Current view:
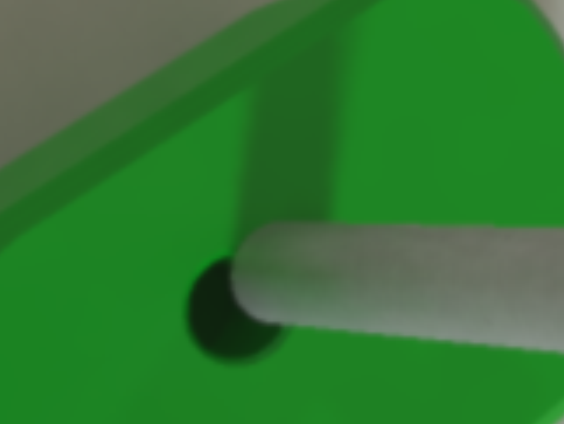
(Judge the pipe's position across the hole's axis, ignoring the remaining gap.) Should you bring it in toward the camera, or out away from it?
In toward the camera
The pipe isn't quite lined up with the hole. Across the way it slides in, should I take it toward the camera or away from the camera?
toward
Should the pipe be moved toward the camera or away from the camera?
toward the camera
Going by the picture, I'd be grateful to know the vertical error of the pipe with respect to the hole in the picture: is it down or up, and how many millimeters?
Up, 2 mm
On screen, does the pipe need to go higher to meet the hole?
No
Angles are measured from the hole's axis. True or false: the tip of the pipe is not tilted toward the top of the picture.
False
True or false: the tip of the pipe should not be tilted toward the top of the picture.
True
